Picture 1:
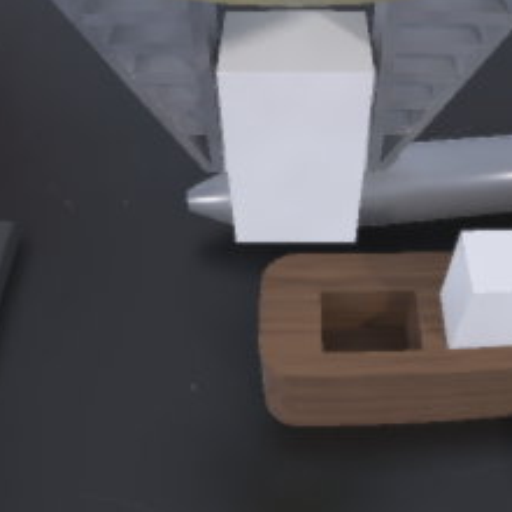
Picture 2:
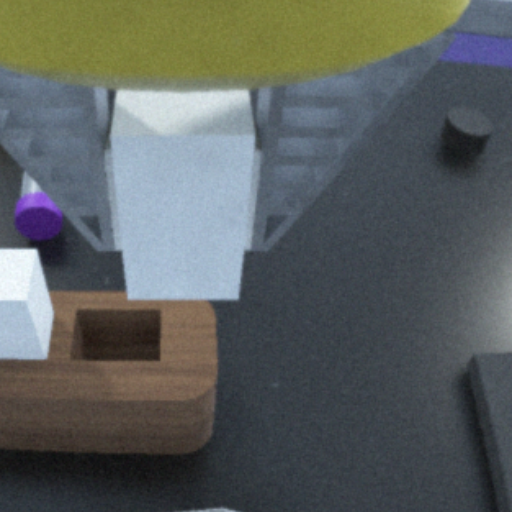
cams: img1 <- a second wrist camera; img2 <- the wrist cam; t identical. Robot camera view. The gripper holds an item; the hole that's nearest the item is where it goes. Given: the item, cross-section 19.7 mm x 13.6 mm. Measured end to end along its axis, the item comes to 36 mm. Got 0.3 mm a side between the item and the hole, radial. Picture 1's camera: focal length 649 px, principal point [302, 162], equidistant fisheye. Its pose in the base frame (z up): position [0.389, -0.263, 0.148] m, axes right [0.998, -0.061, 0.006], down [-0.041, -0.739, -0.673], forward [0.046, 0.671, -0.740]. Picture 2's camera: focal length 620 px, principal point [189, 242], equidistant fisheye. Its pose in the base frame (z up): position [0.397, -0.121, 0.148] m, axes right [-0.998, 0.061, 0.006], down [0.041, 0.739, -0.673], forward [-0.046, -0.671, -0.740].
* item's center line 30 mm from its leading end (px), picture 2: [182, 141]
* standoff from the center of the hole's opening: 29.9 mm
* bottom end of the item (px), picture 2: [183, 270]
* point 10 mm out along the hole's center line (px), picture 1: [375, 296]
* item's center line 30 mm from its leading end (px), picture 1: [295, 76]
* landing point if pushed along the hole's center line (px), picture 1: [296, 298]
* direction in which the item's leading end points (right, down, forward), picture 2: [-0.01, 0.67, 0.74]
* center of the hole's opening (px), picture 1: [370, 320]
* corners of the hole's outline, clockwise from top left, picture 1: [320, 292], [415, 290], [422, 350], [322, 352]
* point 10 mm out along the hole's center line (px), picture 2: [112, 308]
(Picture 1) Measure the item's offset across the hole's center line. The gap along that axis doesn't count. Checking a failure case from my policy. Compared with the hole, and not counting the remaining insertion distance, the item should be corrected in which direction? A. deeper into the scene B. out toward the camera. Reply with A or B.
B
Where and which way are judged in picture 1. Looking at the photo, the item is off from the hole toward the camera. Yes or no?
No
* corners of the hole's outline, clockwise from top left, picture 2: [75, 309], [161, 309], [160, 361], [69, 360]
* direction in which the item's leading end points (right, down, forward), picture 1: [-0.01, 0.67, 0.74]
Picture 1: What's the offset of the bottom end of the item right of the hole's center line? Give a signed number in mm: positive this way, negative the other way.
-15.9
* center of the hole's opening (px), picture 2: [116, 334]
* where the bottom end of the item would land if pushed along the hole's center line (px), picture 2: [183, 355]
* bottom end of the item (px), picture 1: [295, 210]
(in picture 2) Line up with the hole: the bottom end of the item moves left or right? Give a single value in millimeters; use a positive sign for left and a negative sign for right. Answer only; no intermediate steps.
14.7
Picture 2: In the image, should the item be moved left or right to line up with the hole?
Left
